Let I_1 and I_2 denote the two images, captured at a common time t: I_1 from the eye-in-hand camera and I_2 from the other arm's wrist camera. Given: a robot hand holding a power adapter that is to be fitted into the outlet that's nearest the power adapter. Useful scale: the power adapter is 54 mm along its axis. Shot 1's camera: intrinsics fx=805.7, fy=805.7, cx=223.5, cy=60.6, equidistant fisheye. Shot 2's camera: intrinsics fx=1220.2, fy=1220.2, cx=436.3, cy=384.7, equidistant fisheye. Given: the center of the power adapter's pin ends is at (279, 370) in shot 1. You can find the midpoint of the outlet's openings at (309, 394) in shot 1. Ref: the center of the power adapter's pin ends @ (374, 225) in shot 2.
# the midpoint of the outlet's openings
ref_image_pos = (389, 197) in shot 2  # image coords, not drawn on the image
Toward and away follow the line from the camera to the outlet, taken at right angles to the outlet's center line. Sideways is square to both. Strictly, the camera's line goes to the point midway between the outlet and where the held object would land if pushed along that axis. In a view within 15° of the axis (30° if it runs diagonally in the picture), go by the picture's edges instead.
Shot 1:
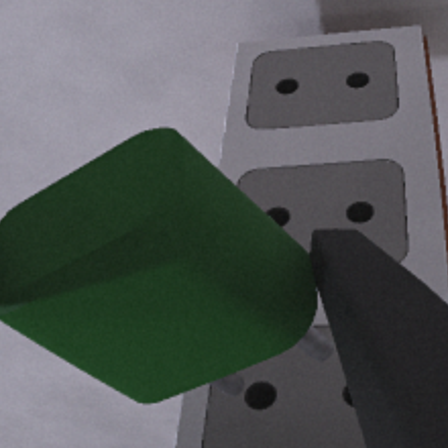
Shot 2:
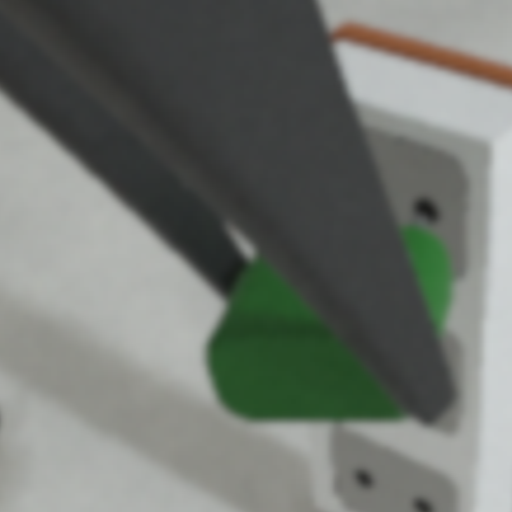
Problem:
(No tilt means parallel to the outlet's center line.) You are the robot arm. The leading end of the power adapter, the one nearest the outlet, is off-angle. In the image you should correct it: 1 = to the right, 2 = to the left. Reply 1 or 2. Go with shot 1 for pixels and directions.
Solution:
2

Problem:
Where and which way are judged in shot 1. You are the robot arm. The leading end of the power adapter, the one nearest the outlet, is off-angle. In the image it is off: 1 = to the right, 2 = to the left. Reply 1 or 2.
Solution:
1

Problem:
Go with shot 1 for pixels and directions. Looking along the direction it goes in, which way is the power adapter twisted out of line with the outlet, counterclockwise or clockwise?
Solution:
It's twisted 9.6° counterclockwise out of line.

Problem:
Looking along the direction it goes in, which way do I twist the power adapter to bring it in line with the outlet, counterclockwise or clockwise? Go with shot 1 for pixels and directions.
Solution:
Twist it 9.6° clockwise.

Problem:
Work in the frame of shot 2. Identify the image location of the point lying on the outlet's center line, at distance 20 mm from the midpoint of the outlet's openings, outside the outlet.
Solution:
(333, 241)

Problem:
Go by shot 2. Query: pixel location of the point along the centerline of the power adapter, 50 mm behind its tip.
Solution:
(316, 366)

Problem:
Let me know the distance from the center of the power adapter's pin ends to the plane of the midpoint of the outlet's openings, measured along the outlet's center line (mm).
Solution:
11.2 mm

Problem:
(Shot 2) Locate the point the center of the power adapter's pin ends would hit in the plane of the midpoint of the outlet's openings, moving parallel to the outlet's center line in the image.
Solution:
(404, 201)

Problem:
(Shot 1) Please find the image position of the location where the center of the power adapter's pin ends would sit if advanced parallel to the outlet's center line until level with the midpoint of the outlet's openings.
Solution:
(288, 397)
